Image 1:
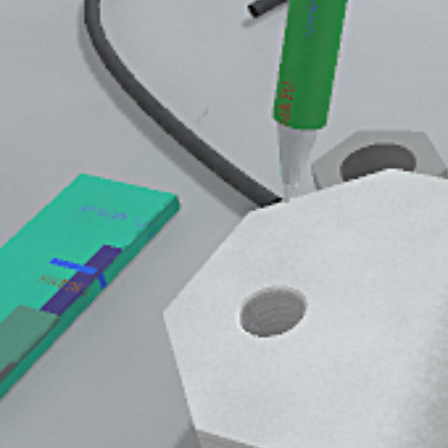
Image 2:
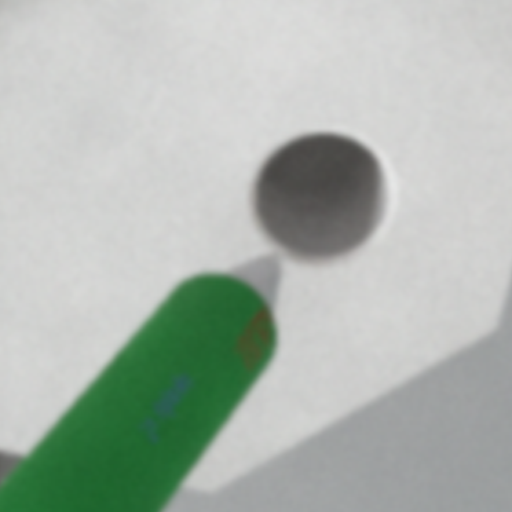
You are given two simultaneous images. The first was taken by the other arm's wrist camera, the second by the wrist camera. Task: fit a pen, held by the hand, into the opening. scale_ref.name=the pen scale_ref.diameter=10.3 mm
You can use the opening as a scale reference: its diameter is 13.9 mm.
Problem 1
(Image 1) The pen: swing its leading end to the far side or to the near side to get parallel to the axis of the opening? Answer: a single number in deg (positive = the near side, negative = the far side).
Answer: -8

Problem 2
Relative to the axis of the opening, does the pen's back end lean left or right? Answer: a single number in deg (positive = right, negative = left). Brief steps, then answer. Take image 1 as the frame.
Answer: Leading end at (286, 201)
30 mm back along its center line: (309, 57)
If it were straight, that would be at (256, 71)
The difference has a component of 55.8 px right
At about 5.53 px/mm, that's 55.8 / 5.53 = 10.1 mm
Its back end leans asin(10.1 / 30) = 20° that way, so its leading end points left
=> 20
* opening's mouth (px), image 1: (271, 310)
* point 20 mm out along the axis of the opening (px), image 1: (252, 237)
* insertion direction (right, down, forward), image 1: [0.10, 0.80, 0.59]
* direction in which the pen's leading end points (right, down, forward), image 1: [-0.20, 0.90, 0.39]
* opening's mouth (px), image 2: (323, 197)
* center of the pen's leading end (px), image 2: (279, 254)
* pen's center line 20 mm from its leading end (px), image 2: (210, 340)
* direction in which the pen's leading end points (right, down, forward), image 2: [0.36, -0.30, 0.88]
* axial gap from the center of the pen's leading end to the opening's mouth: 28.2 mm
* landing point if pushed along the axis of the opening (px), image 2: (256, 156)
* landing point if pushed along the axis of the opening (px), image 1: (310, 307)

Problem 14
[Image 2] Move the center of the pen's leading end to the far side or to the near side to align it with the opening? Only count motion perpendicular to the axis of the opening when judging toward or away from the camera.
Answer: far side

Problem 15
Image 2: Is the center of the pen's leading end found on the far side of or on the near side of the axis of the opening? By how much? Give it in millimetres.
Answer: 6.2 mm to the near side
